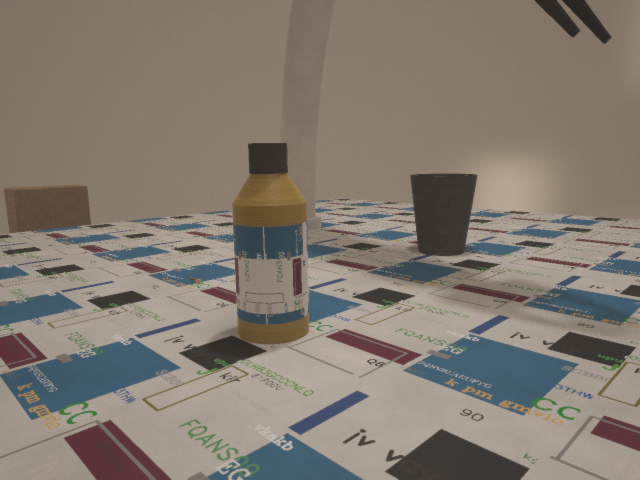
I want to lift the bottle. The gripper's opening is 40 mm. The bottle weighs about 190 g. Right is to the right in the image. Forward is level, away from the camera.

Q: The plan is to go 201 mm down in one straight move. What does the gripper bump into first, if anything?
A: Nothing
